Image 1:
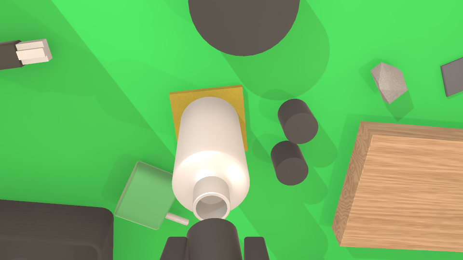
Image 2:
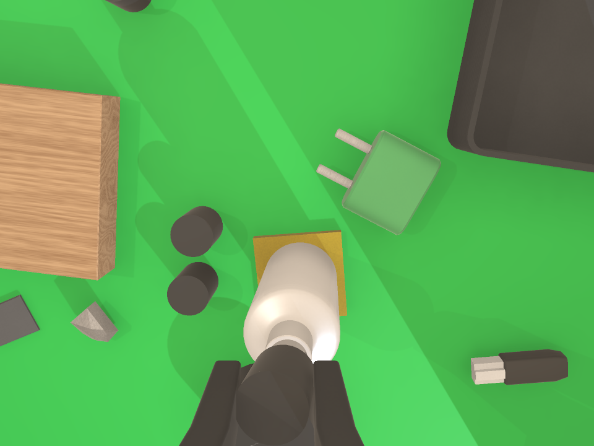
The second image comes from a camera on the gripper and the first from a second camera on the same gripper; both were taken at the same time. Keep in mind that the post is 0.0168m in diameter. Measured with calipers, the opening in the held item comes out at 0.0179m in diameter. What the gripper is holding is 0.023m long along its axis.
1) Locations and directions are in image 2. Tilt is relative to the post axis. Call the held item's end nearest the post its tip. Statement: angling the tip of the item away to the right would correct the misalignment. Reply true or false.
false

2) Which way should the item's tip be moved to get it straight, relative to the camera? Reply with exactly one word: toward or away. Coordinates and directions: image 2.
toward

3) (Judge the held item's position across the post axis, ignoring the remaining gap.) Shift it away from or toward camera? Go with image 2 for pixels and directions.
Away

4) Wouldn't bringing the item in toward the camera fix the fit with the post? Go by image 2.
No

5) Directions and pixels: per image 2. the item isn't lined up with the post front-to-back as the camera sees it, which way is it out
forward, toward the camera
